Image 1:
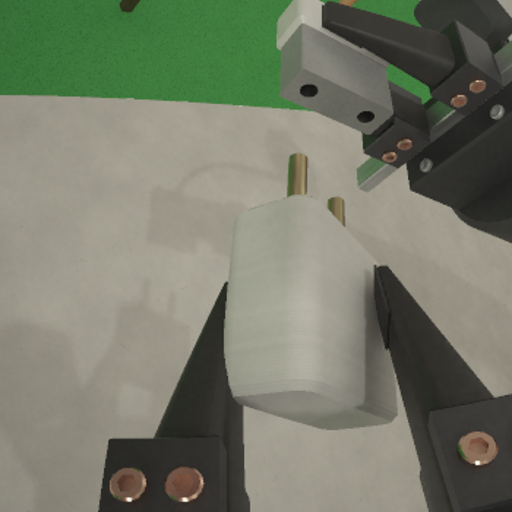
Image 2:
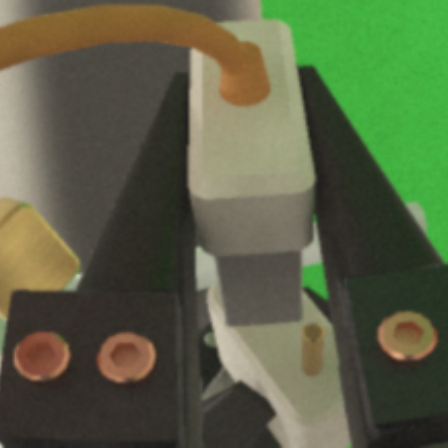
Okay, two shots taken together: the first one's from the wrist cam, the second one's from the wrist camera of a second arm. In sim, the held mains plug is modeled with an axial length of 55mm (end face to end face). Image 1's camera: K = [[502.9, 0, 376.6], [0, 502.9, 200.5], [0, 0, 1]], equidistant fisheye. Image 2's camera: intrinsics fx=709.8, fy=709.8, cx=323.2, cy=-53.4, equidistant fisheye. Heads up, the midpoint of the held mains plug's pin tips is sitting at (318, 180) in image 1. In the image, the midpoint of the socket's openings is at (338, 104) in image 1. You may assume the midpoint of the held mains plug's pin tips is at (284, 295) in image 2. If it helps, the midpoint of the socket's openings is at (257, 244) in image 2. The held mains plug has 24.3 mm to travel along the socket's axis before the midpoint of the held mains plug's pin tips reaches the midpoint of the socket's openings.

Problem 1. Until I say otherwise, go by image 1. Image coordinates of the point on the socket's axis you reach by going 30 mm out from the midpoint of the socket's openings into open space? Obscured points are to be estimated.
(346, 196)

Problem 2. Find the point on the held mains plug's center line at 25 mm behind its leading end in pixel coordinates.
(317, 273)

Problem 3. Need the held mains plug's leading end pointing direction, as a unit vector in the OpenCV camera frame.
[-0.06, -0.82, 0.57]

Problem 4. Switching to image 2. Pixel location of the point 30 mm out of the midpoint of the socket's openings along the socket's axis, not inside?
(265, 332)

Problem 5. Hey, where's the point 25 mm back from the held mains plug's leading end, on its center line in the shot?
(286, 347)

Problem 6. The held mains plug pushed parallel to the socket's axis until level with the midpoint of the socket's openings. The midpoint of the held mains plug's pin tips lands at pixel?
(281, 220)

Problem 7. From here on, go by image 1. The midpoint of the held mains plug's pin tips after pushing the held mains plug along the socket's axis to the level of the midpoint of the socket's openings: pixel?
(314, 107)

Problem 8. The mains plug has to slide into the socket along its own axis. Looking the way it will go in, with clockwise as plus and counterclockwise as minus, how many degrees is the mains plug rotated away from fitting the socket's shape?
+28°

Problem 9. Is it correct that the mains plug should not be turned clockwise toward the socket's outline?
Yes

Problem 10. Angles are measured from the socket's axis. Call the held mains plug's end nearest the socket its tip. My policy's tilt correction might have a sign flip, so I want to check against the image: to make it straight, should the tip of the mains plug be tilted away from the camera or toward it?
The tip should be tilted toward the camera.

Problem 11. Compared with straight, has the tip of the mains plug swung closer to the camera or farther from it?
farther

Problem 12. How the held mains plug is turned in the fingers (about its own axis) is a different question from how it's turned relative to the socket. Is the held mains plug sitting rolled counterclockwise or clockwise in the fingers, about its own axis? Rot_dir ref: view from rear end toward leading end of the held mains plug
Counterclockwise

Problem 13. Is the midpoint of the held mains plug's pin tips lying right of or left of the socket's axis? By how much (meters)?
0.006 m left

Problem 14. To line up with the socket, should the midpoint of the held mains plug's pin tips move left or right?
Right

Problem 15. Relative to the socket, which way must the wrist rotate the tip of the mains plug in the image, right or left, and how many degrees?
Left, 3 degrees

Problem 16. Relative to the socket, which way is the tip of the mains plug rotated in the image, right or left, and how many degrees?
Right, 3 degrees

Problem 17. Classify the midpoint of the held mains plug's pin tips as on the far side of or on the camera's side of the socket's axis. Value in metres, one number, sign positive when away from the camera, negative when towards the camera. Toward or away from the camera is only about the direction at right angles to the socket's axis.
0.001

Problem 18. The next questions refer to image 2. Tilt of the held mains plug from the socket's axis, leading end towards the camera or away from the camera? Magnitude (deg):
4° towards

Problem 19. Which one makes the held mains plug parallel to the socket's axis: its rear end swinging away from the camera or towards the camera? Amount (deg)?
4° towards
